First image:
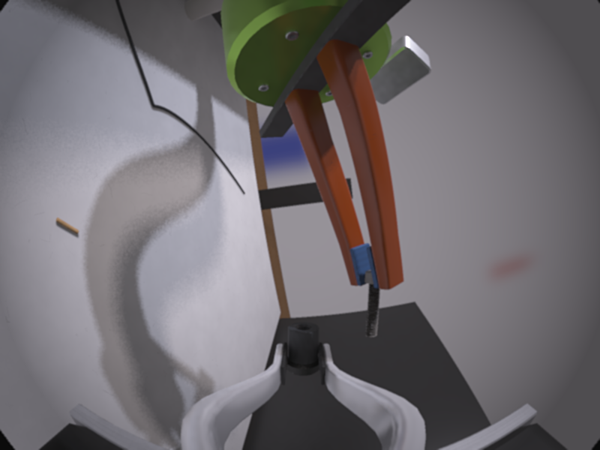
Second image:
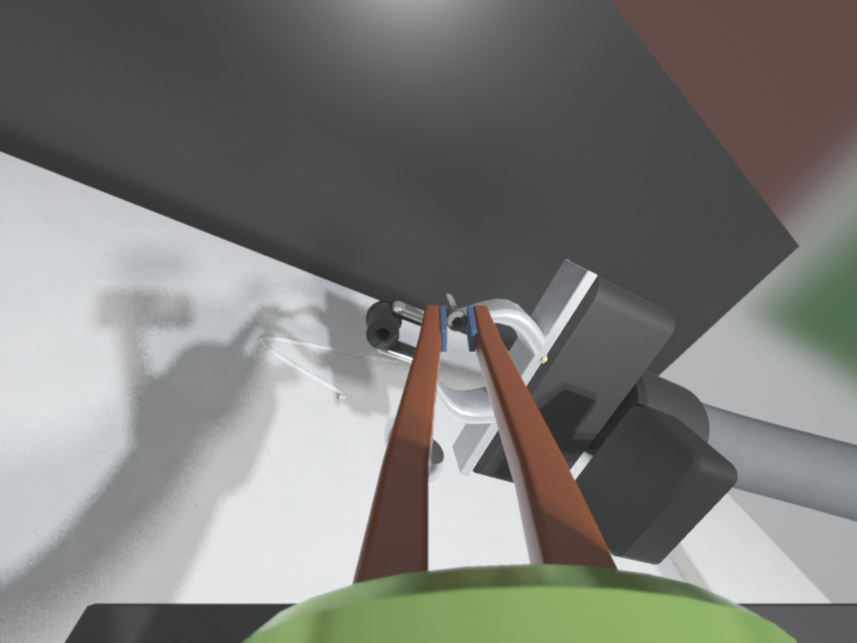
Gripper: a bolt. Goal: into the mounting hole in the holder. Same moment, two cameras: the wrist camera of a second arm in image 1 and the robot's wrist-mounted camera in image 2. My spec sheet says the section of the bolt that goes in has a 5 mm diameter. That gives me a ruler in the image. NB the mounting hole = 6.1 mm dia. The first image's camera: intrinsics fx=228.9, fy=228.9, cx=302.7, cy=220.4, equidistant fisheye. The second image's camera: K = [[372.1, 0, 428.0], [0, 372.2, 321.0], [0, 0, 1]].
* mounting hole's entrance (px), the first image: (303, 327)
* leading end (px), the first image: (371, 335)
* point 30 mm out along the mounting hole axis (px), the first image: (304, 266)
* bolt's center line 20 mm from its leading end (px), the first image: (374, 289)
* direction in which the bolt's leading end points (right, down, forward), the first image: [-0.01, 1.00, -0.08]
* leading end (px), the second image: (447, 299)
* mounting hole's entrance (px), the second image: (382, 335)
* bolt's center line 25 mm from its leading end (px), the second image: (456, 319)
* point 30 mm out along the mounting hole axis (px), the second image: (380, 366)
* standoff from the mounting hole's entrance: 2.7 mm
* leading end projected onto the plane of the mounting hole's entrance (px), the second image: (446, 297)
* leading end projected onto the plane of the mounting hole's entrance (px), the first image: (370, 340)
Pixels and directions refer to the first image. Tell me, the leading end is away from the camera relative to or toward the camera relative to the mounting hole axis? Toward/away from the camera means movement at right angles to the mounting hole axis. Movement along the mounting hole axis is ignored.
toward
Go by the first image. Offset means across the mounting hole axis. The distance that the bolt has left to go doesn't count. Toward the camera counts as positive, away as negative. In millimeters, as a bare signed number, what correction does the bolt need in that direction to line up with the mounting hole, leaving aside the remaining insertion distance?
-14.0
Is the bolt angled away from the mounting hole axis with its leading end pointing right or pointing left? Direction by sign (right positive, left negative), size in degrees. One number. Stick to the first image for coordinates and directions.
0
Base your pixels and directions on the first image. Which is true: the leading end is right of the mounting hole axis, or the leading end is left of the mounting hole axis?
right
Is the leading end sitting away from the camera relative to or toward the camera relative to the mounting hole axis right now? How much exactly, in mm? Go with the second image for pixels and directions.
toward, 13.7 mm
